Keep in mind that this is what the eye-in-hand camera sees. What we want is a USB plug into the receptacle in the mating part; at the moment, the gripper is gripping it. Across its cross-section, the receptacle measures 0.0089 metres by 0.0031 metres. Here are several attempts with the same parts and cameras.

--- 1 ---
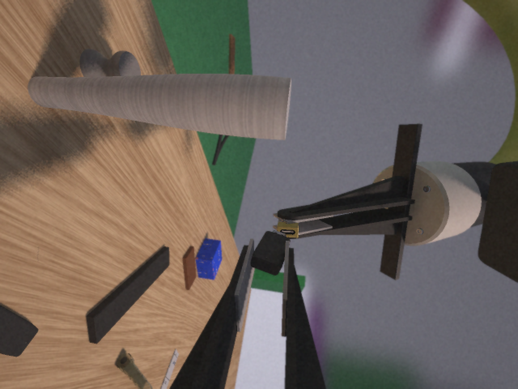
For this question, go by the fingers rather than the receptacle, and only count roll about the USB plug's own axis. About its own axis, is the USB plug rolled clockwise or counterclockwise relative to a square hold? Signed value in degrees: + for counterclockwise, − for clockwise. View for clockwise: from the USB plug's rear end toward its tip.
-14

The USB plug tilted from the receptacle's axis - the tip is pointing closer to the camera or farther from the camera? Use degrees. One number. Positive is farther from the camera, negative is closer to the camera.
-2
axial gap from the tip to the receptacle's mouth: 3.4 mm

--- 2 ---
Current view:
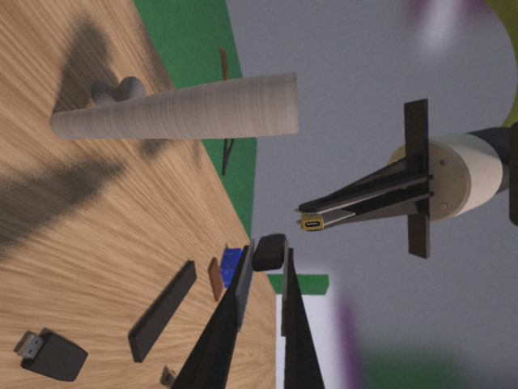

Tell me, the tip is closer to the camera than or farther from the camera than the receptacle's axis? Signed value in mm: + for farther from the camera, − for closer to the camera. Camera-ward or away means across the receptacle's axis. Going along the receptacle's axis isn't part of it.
+4.4

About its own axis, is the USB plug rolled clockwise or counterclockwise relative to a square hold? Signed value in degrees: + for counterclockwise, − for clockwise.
+13

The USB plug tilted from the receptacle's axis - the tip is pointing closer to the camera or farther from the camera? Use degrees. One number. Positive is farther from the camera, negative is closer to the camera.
+2
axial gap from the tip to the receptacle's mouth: 6.9 mm

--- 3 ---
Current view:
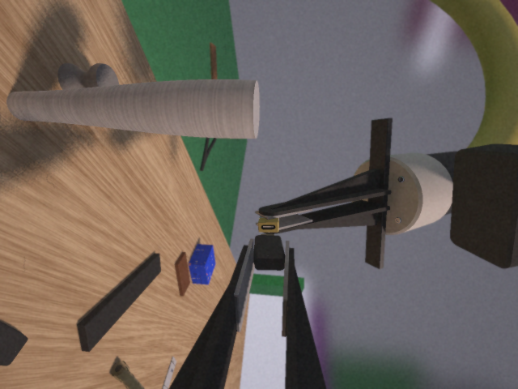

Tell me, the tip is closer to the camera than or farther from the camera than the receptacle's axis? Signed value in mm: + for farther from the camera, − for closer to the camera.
+2.3

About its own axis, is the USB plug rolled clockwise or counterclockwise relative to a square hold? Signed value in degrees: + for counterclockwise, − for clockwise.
0

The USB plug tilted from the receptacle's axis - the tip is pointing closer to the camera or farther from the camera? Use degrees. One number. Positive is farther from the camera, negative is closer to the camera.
+3
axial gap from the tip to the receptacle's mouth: 8.3 mm

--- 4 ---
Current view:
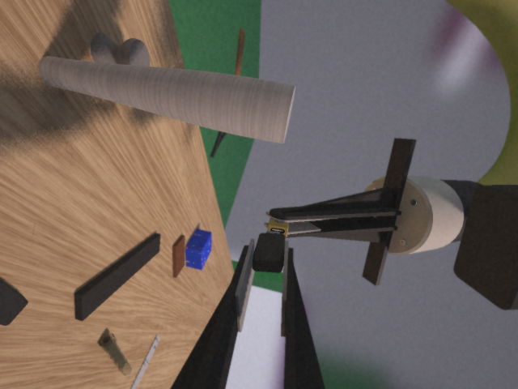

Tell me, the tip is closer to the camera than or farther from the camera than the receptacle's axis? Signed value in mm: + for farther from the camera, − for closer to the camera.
-1.6

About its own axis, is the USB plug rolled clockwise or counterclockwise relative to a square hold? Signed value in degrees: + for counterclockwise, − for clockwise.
0

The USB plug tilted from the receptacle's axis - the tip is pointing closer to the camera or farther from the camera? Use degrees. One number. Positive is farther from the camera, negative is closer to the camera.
-1
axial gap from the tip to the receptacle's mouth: 8.7 mm

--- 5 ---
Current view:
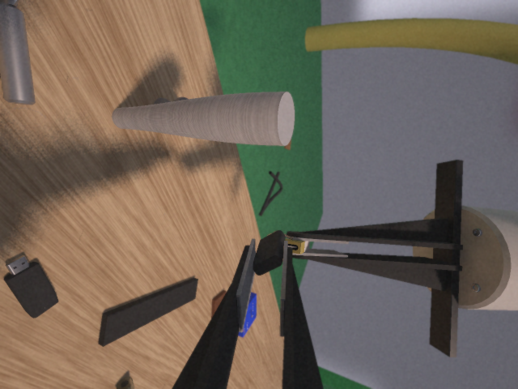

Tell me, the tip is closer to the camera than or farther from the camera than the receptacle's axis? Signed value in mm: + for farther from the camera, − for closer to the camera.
+7.8

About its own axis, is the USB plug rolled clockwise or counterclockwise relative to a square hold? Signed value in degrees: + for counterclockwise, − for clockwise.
+32

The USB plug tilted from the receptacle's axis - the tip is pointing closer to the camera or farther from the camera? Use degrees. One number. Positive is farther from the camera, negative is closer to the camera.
+9
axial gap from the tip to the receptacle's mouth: 0.8 mm

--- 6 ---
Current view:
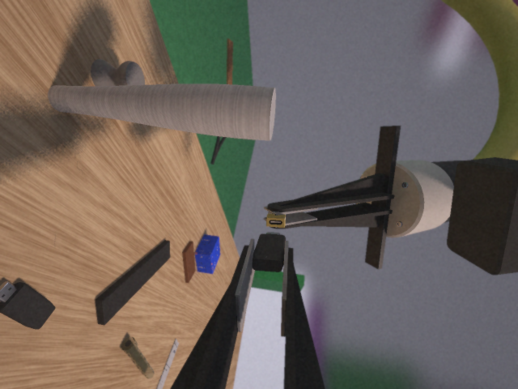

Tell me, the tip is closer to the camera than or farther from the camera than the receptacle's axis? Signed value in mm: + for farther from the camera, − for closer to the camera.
0.0

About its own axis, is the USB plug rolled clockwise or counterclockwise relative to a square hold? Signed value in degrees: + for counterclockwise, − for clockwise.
0

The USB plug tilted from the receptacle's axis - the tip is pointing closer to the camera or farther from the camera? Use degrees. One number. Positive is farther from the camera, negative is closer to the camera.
0
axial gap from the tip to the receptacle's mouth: 20.5 mm

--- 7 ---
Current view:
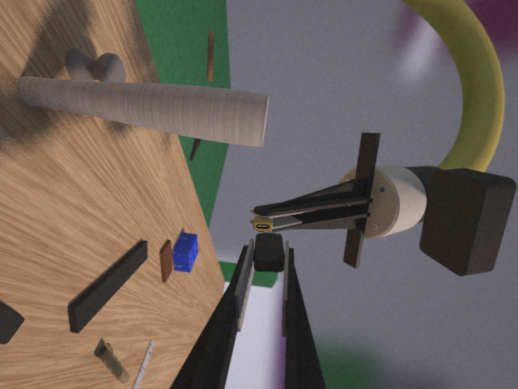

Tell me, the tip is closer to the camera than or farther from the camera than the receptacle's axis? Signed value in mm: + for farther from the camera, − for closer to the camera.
-3.9

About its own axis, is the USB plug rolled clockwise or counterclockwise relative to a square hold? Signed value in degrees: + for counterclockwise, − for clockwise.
0

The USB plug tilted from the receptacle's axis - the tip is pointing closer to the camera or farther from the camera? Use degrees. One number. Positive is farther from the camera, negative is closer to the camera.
0
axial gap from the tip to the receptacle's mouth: 20.0 mm

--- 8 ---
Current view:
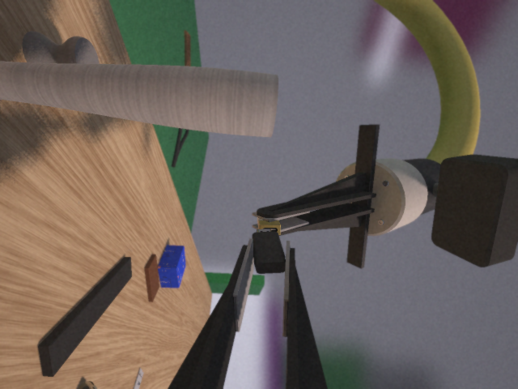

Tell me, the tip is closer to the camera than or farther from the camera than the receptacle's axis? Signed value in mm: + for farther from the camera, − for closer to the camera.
-1.3

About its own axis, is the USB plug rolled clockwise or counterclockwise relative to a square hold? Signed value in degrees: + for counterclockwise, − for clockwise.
+1

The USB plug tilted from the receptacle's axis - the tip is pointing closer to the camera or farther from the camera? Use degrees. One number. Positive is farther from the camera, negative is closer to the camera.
-5
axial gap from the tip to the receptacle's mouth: 2.0 mm
